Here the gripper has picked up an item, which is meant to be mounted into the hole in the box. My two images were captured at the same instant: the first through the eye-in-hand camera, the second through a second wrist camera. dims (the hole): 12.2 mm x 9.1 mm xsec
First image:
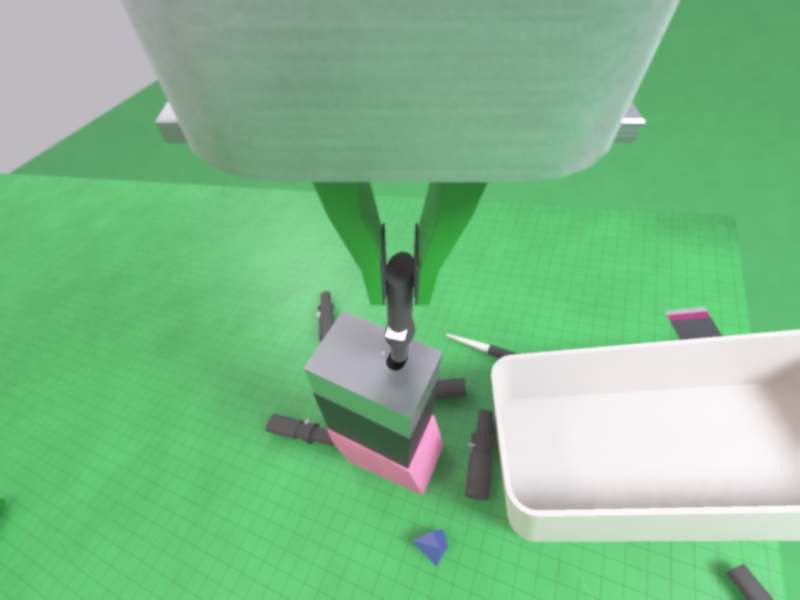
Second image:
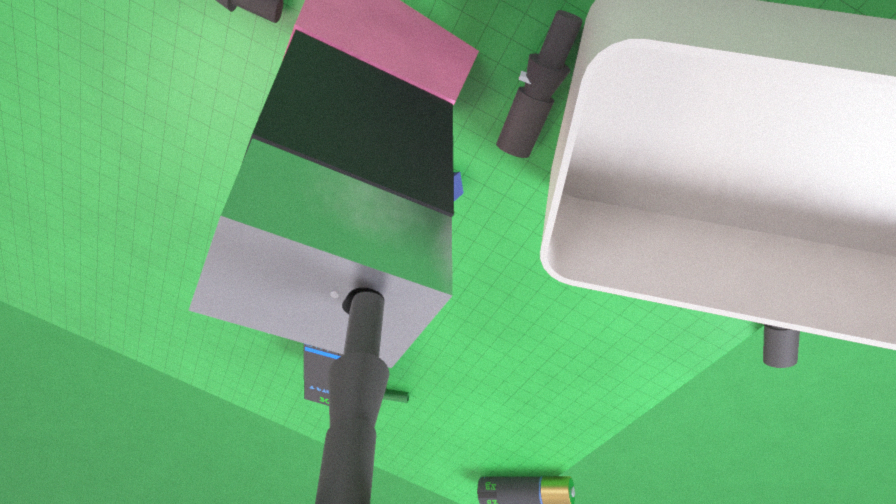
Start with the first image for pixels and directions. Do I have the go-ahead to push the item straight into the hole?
Not yet. Roll the item 12° clockwise, as seen from its tail end. Shift the item 1.4 mm to the left and 2.4 mm toward the viewer. Then push it straight in.
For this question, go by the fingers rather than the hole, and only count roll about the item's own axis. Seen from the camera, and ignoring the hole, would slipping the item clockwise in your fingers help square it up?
No
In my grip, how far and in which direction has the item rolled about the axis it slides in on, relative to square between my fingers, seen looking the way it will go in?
13° clockwise
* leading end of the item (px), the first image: [400, 352]
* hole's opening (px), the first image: [397, 359]
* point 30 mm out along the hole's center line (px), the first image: [396, 325]
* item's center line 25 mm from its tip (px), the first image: [400, 323]
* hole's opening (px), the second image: [363, 303]
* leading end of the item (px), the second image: [367, 305]
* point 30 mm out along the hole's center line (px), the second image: [348, 414]
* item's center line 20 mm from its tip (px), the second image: [358, 377]
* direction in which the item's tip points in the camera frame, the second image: [0.00, -0.72, 0.70]
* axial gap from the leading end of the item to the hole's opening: 2.6 mm
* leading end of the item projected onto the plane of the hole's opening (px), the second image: [368, 297]
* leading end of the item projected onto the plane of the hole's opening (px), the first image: [400, 354]
